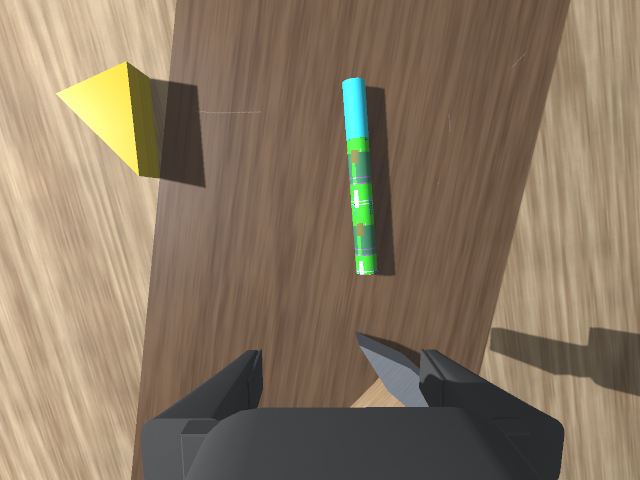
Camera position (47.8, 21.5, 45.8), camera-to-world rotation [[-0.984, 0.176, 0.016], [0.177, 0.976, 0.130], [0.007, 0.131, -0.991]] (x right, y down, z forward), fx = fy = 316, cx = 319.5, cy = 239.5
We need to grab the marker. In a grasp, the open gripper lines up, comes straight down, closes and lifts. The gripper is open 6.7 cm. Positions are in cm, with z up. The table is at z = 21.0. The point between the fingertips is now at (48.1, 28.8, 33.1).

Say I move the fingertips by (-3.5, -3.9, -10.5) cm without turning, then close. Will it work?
No

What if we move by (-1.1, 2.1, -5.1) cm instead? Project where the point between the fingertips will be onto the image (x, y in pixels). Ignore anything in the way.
(359, 352)

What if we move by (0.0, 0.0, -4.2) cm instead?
(335, 328)
